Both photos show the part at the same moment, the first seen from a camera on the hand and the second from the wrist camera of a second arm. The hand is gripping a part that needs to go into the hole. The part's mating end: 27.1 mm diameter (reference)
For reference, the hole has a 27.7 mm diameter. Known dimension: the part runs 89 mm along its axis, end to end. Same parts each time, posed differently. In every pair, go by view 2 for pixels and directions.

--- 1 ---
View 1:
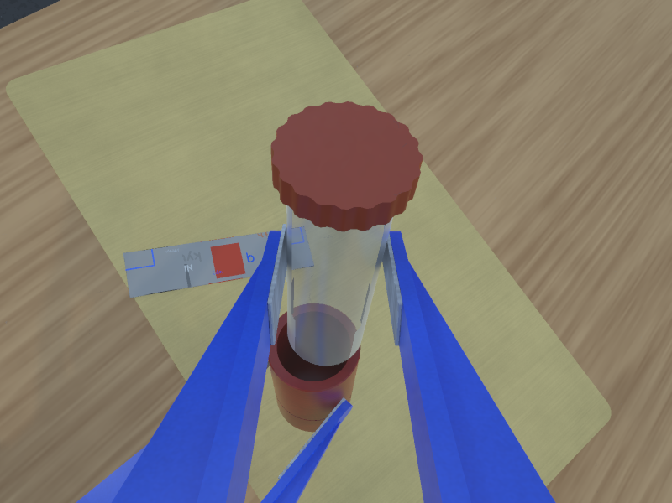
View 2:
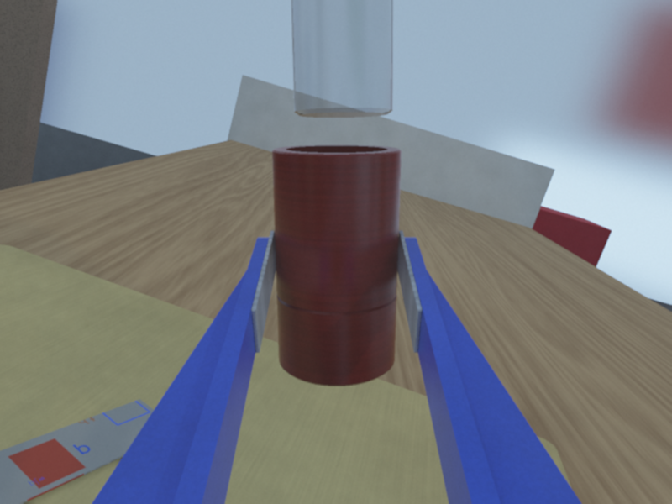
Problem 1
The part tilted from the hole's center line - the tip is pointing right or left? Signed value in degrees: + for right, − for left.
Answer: 1

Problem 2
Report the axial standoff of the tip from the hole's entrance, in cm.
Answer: 0.89

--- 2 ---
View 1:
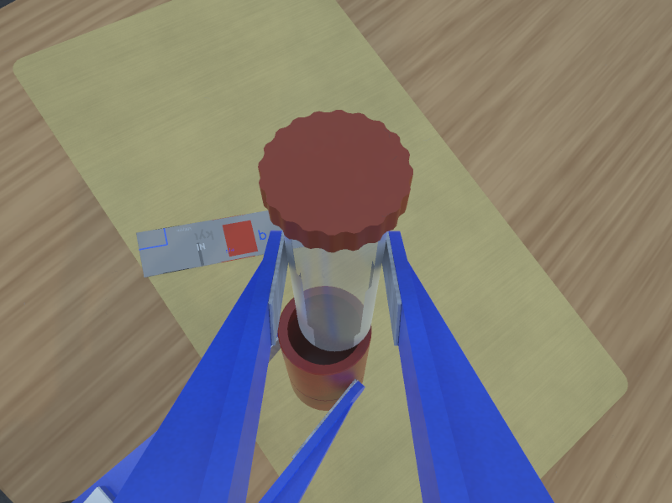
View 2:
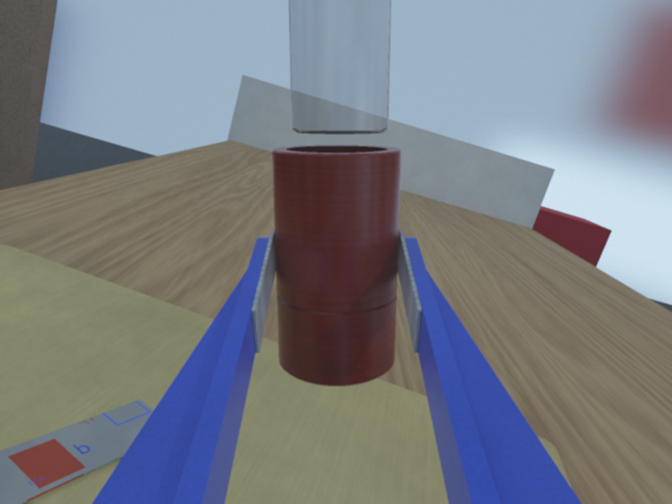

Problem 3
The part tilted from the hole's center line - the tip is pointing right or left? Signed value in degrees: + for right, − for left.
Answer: 0

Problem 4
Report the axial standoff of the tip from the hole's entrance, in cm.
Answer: 0.42

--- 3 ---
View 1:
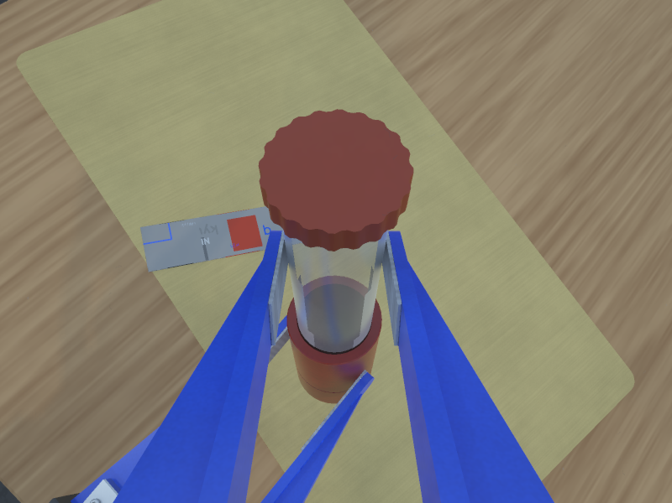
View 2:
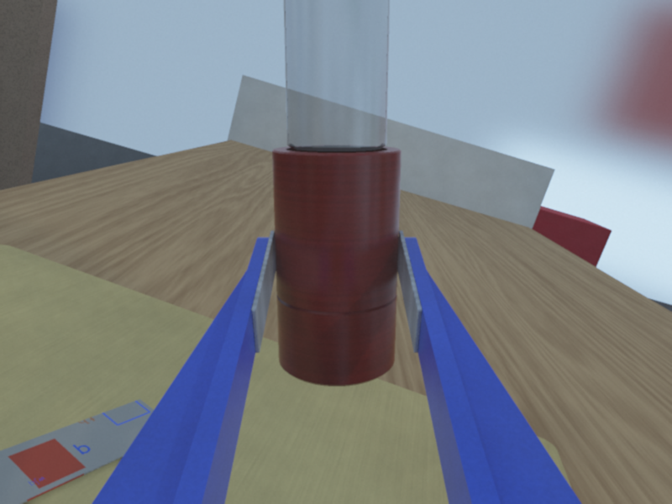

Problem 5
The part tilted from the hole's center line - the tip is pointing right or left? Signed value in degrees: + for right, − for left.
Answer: 0

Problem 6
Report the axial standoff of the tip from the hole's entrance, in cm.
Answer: 0.02

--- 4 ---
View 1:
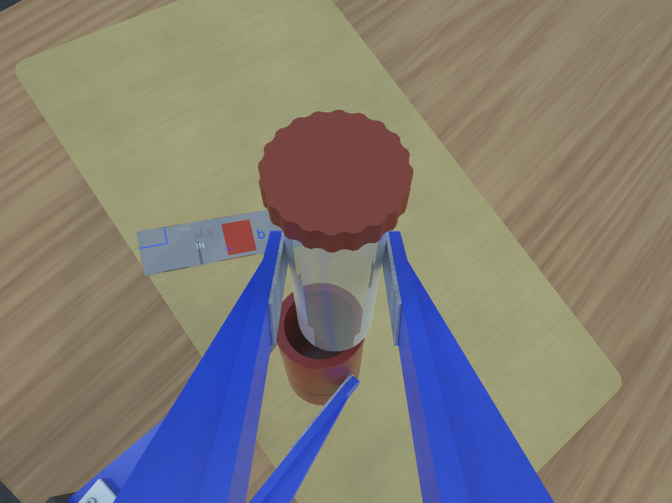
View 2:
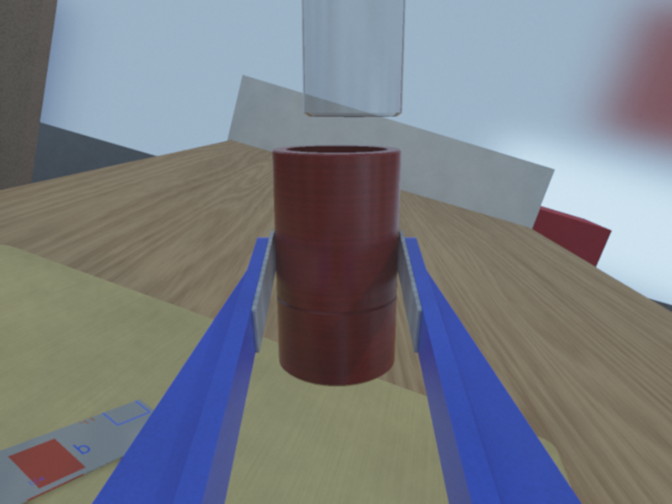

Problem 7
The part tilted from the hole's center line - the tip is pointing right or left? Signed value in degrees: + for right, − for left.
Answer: 0

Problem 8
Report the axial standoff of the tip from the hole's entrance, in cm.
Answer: 0.85
